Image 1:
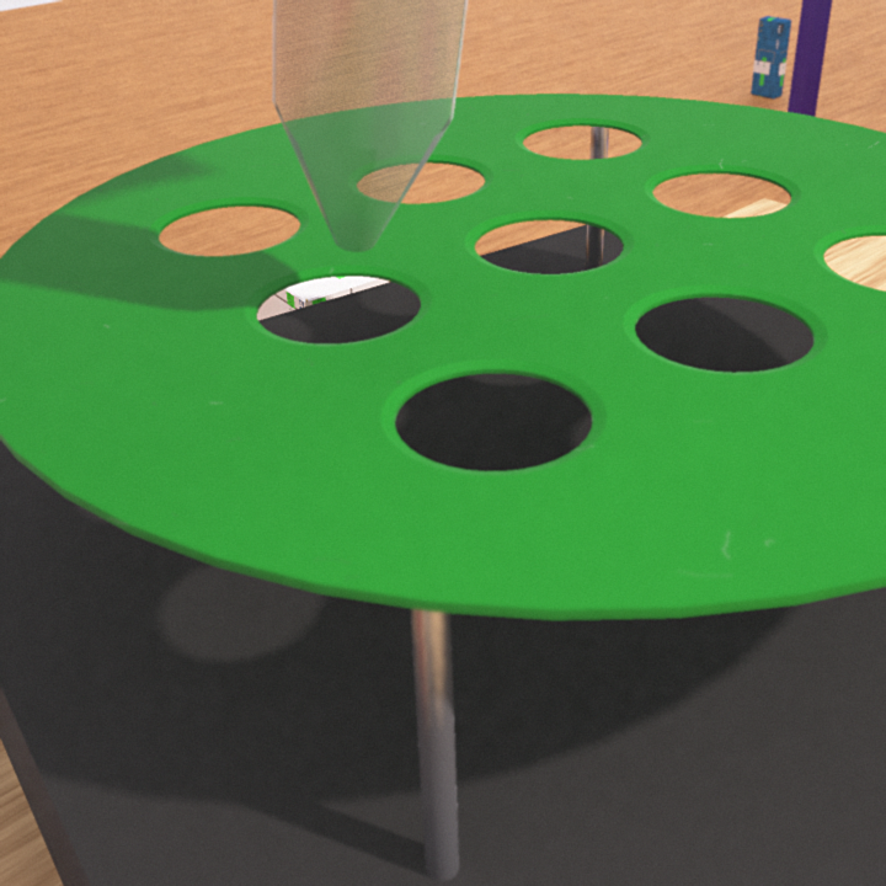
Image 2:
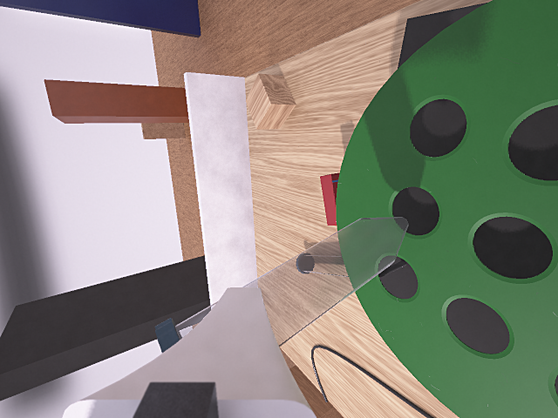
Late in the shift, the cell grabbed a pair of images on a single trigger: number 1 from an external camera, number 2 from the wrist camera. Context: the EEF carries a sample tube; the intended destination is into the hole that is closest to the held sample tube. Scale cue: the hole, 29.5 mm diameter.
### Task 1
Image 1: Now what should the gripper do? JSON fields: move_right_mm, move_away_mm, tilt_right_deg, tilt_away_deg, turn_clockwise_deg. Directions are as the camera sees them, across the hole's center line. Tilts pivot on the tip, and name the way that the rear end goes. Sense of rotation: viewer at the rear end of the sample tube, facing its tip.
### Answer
{"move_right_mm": -3.7, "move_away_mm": 2.0, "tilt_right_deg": -7, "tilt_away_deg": 12, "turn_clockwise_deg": 0}
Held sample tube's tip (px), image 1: (354, 240)
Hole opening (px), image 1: (338, 302)
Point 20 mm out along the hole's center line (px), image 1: (329, 195)
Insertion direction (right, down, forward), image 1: [0.03, 0.84, 0.54]
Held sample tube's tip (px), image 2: (402, 222)
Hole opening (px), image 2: (413, 211)
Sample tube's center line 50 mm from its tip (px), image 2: (339, 264)
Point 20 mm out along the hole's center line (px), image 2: (392, 218)
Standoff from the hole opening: 0.0123 m
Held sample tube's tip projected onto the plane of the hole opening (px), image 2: (415, 218)
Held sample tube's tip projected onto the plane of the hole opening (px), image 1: (359, 305)
